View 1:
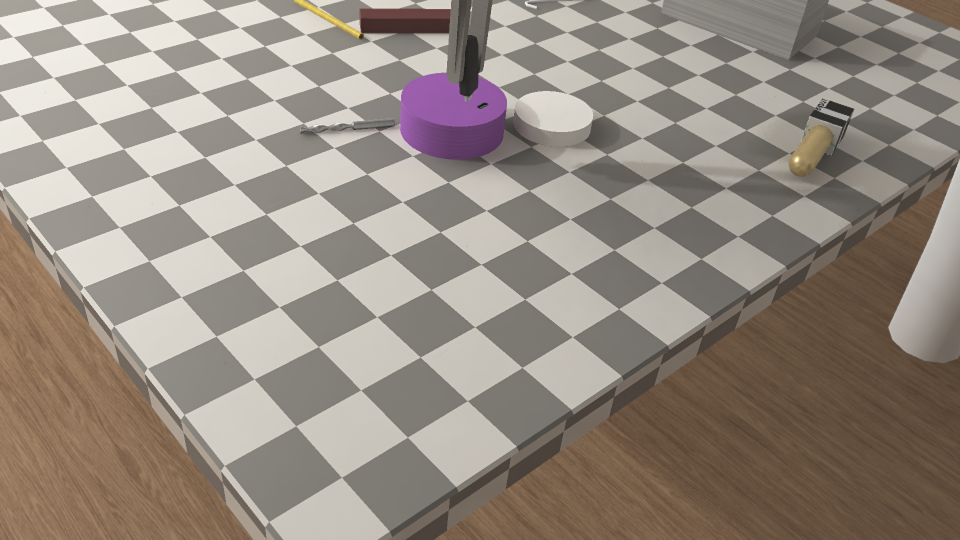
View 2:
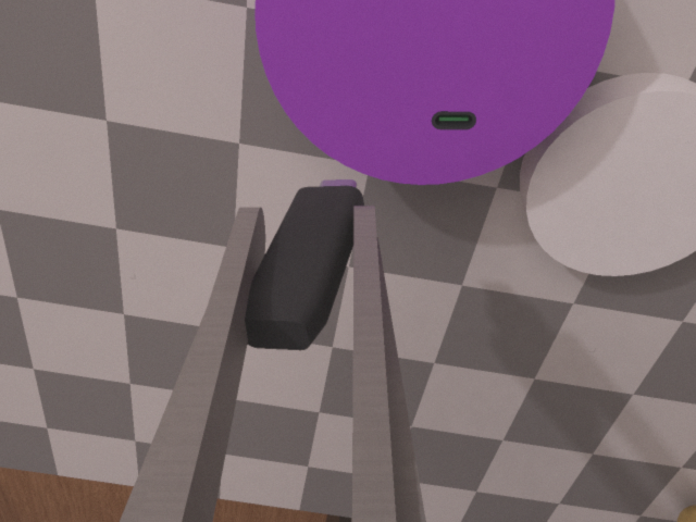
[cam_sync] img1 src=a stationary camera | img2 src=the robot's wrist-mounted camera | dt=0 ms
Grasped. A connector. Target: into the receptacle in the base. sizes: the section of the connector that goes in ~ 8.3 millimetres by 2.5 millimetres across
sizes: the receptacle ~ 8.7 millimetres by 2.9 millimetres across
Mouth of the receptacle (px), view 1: (482, 105)
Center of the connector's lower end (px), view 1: (468, 98)
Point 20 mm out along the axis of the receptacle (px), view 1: (485, 80)
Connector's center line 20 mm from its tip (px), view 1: (468, 74)
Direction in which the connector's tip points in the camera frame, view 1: [-0.01, 0.67, 0.74]
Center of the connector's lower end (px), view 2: (338, 184)
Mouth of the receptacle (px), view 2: (453, 120)
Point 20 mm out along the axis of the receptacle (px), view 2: (461, 161)
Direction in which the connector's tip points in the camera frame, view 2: [0.21, -0.62, 0.75]
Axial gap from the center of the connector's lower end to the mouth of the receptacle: 18.4 mm
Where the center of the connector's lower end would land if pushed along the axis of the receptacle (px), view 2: (344, 145)
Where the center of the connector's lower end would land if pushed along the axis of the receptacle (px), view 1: (466, 122)
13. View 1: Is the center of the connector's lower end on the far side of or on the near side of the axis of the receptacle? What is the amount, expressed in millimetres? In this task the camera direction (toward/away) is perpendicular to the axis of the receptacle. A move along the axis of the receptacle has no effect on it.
24.6 mm to the near side
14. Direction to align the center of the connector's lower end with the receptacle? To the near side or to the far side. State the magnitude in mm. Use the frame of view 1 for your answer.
24.6 mm to the far side
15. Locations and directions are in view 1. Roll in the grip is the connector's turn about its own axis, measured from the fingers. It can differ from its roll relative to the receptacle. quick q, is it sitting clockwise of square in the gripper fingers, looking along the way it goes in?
no
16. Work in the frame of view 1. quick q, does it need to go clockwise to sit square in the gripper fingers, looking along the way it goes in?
yes
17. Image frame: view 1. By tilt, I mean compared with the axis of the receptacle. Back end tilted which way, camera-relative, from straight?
Toward the camera.
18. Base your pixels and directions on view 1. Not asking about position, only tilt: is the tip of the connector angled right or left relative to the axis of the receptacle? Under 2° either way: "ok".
Right
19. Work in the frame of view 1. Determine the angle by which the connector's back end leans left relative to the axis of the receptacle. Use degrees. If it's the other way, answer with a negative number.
3.7
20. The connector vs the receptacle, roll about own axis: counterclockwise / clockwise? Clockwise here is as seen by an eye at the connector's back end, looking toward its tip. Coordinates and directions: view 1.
Counterclockwise
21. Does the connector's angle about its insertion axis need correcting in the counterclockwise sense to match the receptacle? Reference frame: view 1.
No.
